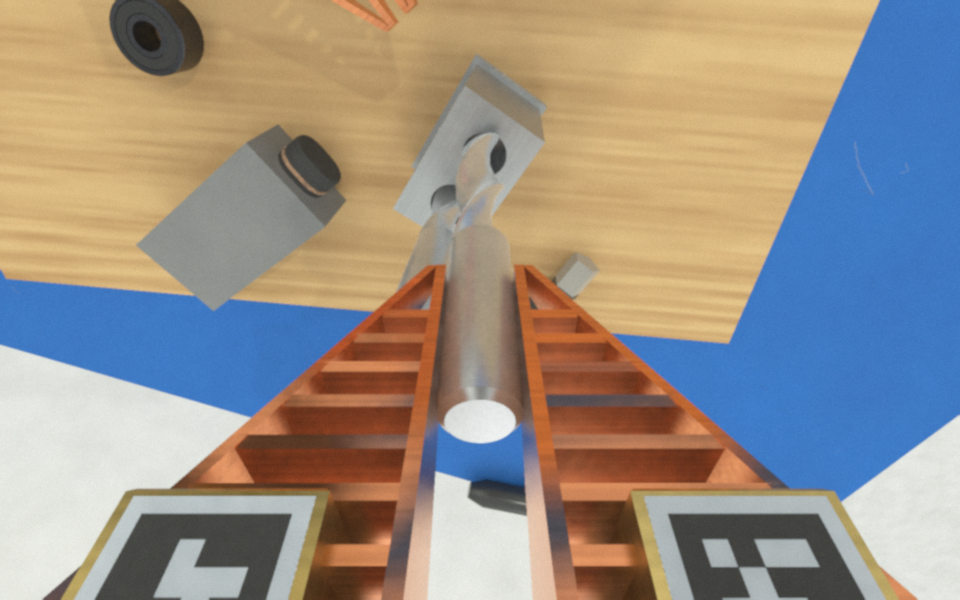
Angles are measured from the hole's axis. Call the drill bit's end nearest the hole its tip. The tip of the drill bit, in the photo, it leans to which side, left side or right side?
left
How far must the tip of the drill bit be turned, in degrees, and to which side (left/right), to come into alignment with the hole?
5.3 degrees, right
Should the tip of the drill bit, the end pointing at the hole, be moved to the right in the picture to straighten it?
Yes
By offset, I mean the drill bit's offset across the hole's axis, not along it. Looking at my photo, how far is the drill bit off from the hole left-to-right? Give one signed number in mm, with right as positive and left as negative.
-1.7 mm
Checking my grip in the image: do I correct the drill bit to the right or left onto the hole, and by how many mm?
Right, 1.7 mm
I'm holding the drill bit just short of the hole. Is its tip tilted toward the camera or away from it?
Toward the camera.
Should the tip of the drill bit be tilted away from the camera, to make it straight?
Yes
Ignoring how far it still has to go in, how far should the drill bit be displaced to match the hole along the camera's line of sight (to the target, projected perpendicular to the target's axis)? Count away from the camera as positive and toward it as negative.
+3.5 mm
